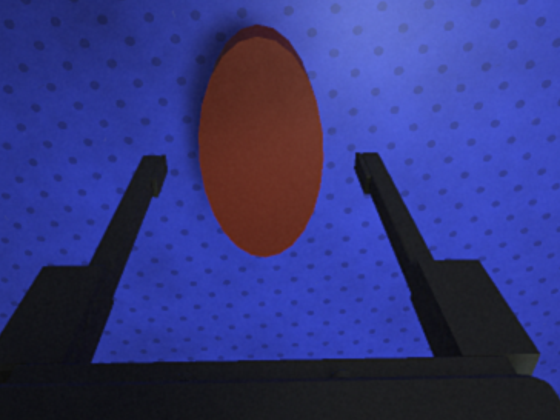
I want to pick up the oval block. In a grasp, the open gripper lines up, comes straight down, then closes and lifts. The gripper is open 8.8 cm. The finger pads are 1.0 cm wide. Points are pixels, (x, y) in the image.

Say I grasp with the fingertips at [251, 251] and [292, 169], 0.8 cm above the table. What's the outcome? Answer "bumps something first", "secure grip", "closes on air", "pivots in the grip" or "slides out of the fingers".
bumps something first
